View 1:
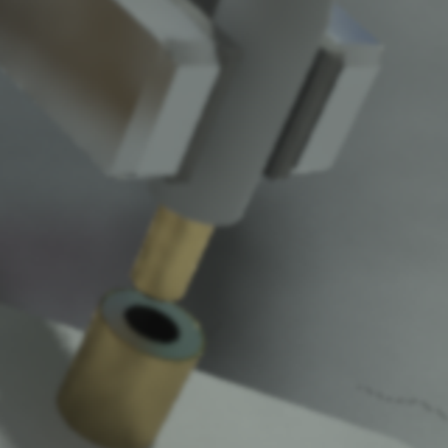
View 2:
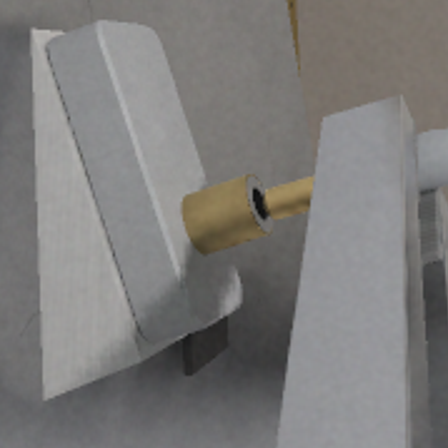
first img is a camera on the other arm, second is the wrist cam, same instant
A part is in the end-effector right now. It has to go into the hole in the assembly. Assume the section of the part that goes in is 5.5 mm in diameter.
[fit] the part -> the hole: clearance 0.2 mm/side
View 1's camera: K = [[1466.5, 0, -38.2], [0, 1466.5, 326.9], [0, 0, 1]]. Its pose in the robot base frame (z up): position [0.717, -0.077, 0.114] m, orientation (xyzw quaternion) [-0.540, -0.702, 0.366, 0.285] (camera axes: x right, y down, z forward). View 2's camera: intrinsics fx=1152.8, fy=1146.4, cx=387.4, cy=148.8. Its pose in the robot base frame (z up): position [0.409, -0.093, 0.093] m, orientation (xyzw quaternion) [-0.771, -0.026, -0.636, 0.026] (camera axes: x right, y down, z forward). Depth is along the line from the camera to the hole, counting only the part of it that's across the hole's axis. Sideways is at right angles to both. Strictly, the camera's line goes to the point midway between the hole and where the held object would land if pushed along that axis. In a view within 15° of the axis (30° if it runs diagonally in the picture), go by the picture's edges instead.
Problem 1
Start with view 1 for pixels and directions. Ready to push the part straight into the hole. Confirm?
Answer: Not yet. Swing the part's tail end 2.4° right, pivoting on its tip. Move the part 1.3 mm right and 2.5 mm to the near side. Then push it straight in.

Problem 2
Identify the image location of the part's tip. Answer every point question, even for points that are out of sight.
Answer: (154, 289)

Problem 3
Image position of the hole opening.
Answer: (152, 324)

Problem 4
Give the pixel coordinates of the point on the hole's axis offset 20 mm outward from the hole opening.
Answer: (237, 153)

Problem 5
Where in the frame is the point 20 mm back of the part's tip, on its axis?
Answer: (230, 113)

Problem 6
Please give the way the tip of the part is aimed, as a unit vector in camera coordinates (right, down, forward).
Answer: [-0.27, 0.77, 0.58]

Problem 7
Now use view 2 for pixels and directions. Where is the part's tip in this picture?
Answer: (267, 205)

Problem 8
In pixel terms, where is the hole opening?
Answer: (259, 204)

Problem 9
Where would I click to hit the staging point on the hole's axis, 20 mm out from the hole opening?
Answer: (367, 168)

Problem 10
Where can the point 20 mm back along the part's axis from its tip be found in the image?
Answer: (379, 174)

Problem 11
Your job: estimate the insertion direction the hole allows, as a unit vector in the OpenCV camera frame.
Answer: [-0.93, 0.31, 0.20]

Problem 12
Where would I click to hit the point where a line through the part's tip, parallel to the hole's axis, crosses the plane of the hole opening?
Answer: (256, 209)

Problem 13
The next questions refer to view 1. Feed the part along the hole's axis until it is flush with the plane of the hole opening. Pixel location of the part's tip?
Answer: (146, 306)
